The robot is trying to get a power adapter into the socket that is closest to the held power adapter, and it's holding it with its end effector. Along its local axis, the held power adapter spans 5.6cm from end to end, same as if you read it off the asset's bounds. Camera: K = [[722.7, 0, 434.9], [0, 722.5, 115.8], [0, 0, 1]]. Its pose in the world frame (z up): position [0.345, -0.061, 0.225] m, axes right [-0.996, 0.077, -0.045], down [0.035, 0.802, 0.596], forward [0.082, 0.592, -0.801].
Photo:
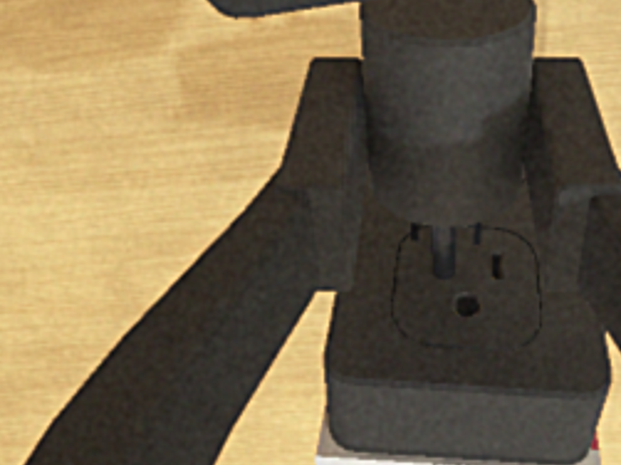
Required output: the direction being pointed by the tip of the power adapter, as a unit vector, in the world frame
[0.08, 1.00, 0.04]

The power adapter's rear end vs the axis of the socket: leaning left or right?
Left

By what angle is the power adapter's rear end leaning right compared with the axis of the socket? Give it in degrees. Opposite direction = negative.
-3

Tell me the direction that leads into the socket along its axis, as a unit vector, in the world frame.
[0.12, 0.99, 0.00]

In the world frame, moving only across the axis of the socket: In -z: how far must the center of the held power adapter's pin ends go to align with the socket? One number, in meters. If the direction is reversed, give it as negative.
-0.0009

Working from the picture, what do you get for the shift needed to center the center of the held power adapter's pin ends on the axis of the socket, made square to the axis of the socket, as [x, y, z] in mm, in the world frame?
[-4.9, 0.6, 0.9]

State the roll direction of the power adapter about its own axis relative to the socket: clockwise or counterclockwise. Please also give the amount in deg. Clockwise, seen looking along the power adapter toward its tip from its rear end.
Clockwise, 2 deg

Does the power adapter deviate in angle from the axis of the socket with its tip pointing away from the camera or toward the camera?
Toward

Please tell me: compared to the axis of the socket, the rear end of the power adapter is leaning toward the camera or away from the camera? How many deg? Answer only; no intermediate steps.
Away, 2 deg
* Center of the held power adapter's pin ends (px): [445, 251]
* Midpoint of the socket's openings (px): [466, 281]
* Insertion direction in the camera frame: [-0.04, 0.80, 0.60]
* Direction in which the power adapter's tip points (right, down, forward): [0.00, 0.83, 0.56]
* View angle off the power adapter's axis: 45 deg
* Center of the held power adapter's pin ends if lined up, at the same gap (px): [469, 256]
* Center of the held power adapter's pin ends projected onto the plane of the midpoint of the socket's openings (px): [443, 277]
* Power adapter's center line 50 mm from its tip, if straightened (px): [461, 38]
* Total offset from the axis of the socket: 0.0050 m
